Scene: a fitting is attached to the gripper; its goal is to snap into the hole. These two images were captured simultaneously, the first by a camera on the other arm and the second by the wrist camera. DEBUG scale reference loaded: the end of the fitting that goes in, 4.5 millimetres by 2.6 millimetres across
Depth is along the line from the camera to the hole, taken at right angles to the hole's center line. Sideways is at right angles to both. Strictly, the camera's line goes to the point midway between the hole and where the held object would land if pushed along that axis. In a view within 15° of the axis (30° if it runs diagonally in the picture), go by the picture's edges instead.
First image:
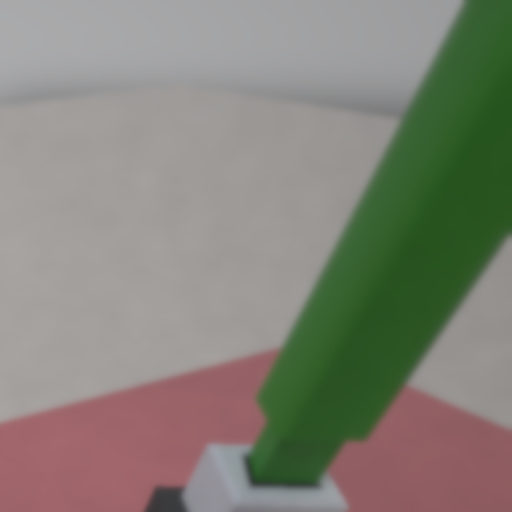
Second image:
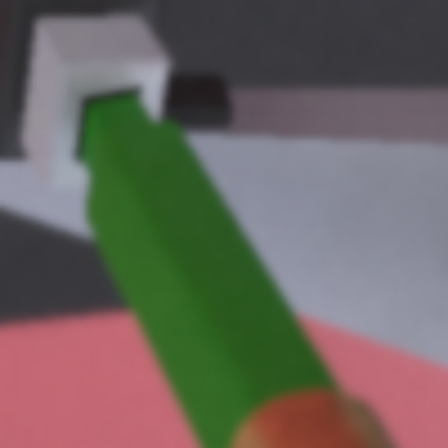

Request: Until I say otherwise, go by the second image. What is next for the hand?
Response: It's lined up and straight, so push it straight in.
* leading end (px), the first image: (278, 469)
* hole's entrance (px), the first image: (277, 471)
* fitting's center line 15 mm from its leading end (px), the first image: (383, 296)
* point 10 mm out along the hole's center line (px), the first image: (342, 364)
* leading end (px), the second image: (107, 129)
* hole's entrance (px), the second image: (107, 128)
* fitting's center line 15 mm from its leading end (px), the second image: (183, 265)
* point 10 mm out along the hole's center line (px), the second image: (155, 215)
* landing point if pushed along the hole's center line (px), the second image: (107, 128)
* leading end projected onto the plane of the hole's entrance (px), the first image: (277, 471)
